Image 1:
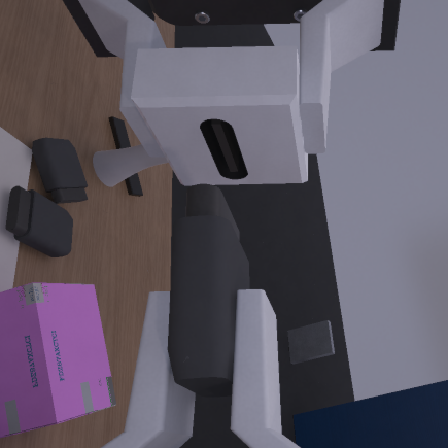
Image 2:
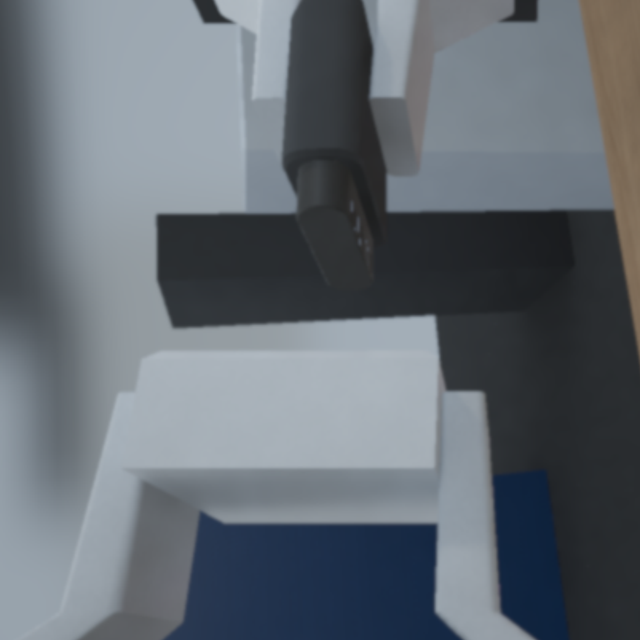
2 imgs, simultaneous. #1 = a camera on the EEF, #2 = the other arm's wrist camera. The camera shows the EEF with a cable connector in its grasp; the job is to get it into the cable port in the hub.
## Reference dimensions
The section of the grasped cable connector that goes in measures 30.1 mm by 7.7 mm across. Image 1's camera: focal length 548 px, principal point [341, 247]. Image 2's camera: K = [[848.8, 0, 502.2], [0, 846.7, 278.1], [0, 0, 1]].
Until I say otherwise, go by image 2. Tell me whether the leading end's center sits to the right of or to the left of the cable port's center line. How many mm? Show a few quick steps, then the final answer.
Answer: Leading end at [337, 253], cable port at [334, 396]
Gap along the axis ≈ 21.4 mm
Pushed straight in, it lands at [325, 382]
Its miss has a component of 10.4 px to the left
Scale that way ≈ 6.73 px/mm
Offset = 10.4 / 6.73 = 1.5 mm
Answer: 1.5 mm left
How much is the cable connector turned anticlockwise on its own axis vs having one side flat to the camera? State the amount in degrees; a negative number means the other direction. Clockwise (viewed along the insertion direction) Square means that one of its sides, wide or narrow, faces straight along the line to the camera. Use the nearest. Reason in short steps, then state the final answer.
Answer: Across its leading end, its midline runs from [312, 254] to [361, 252]
Square to the camera, that would run from [312, 252] to [361, 254]
So it's rolled about 11° clockwise
Answer: -11
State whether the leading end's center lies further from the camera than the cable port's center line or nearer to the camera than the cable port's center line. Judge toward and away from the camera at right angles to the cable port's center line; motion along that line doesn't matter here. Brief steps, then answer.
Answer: Image 2: leading end at [337, 253], cable port at [334, 396]
Image 1: leading end at [215, 213], cable port at [225, 152]
Let g be the gap along the axis, d the offset away from image 2's camera, and s the offset to the right in image 2
s ≈ -1.5 mm
In image 2 it looks 22.4 mm out along the axis: 0.96 g - 0.29 d = 22.4
In image 1 it looks 15.0 mm out along the axis: 0.86 g + 0.46 d + 0.22 s = 15.0
Solving: g = 21.3 mm, d = -6.6 mm
Answer: nearer
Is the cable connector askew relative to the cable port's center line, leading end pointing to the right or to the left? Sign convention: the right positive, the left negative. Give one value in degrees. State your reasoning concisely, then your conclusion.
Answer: Leading end at [337, 253]
30 mm back along its center line: [342, 98]
If it were straight, that would be at [351, 99]
The difference has a component of 9.5 px to the left
At about 5.89 px/mm, that's 9.5 / 5.89 = 1.6 mm
Its tail end leans asin(1.6 / 30) = 3° that way, so its leading end points to the right
Answer: 3
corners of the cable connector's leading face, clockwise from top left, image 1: [183, 185], [218, 182], [241, 236], [213, 238]
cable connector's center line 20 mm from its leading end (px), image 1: [214, 291]
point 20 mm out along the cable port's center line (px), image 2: [344, 279]
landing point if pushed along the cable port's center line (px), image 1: [220, 138]
